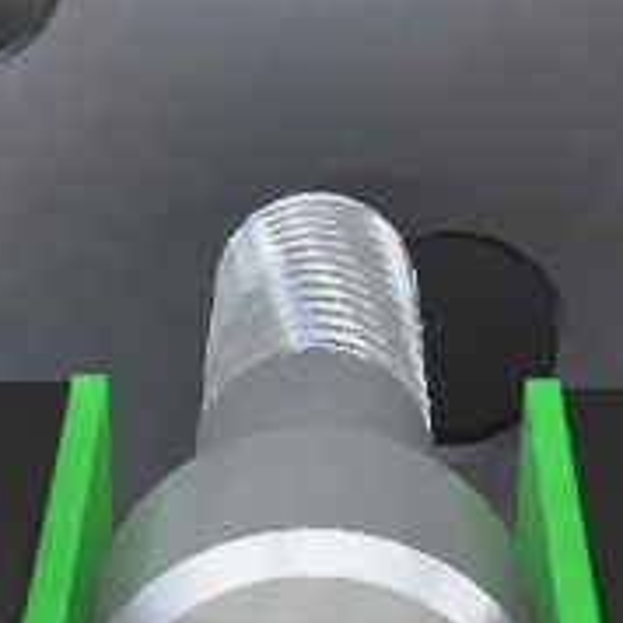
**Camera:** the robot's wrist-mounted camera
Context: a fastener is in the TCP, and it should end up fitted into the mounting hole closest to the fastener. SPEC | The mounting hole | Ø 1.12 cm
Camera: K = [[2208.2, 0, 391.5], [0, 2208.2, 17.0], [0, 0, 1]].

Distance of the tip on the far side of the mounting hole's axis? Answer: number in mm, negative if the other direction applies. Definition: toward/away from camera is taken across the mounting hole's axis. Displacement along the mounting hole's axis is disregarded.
-5.1
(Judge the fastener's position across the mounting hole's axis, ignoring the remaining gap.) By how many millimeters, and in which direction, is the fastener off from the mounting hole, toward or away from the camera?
5.1 mm toward the camera
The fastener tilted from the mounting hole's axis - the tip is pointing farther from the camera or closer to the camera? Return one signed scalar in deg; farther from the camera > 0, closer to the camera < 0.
-4
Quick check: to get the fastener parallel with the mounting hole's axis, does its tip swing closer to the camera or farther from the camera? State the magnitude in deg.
4 deg farther
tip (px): (316, 282)
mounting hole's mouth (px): (451, 348)
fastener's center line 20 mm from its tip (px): (314, 456)
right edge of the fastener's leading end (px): (412, 274)
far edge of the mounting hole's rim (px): (459, 451)
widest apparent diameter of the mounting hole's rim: 217 px
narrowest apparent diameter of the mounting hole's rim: 206 px
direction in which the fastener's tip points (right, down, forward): [-0.03, -0.24, 0.97]
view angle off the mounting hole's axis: 19 deg
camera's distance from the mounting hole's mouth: 11.5 cm
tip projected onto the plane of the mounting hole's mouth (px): (316, 263)
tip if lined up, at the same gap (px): (454, 369)
